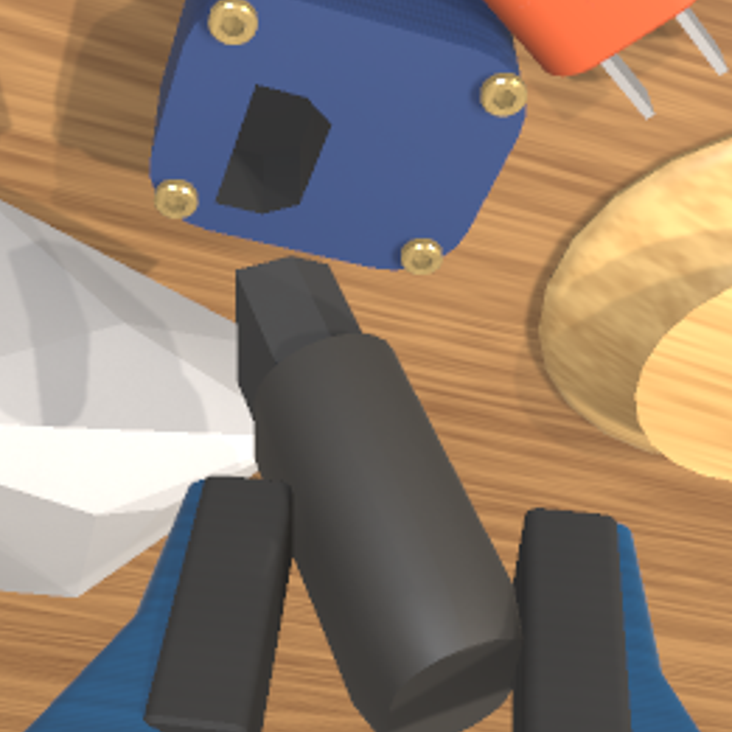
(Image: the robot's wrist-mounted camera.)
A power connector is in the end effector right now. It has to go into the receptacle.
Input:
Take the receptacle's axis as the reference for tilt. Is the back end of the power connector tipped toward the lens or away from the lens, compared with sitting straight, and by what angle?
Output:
Away from the lens, 6.0°
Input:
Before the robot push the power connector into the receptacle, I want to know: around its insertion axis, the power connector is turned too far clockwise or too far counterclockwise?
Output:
Too far counterclockwise
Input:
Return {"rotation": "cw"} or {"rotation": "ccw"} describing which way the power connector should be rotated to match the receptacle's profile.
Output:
{"rotation": "cw"}
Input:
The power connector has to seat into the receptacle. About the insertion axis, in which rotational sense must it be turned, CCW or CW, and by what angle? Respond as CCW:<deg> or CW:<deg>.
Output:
CW:16.8
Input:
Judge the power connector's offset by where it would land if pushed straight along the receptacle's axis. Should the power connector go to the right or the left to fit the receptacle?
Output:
It should go to the left.
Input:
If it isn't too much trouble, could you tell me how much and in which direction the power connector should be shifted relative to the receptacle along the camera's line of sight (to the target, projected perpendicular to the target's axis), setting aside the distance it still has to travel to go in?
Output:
4.0 mm away from the camera
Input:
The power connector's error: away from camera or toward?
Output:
Toward the camera.
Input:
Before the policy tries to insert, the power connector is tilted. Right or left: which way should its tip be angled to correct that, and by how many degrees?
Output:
Right, 20.4 degrees
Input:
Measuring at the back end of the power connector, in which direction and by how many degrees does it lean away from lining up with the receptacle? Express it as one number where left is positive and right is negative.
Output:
-20.4°
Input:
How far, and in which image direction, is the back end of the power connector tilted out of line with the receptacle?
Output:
20.4° to the right
